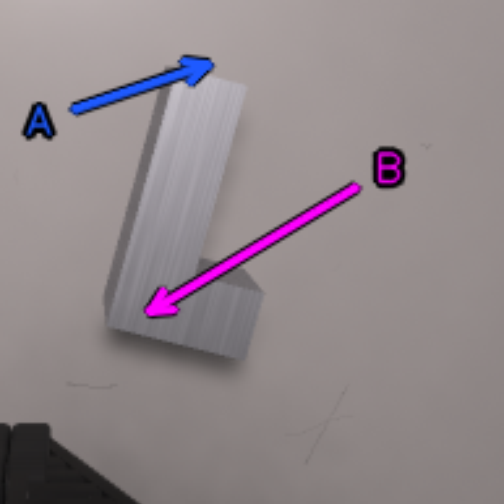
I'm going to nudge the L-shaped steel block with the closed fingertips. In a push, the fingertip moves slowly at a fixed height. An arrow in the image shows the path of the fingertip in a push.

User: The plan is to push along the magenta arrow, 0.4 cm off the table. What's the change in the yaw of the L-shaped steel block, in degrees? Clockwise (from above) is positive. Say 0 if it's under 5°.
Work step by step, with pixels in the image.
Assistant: The push goes from [355, 187] to [150, 311].
In the image, it goes mostly left.
The center of mass is at [179, 221]. Projected to the push's height, it's at [174, 215].
The push's line passes below the center of mass.
Pushing left, below the center of mass, turns it clockwise.
Answer: 56
